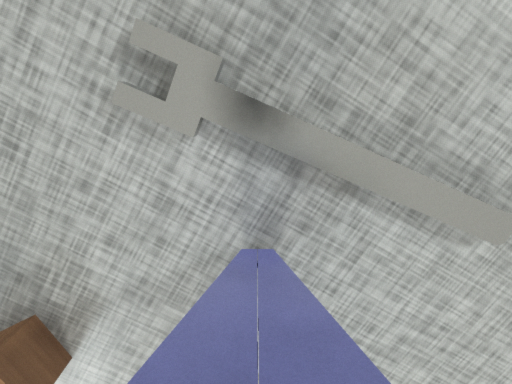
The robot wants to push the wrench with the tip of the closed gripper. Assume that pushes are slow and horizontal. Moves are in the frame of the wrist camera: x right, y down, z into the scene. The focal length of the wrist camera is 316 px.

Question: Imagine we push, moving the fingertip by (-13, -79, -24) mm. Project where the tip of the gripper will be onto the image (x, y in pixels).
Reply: (221, 59)

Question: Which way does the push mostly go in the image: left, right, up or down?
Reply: up

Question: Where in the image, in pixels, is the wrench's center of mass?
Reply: (312, 144)

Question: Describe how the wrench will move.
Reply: It slides, and turns clockwise by about 20° (seen from above).
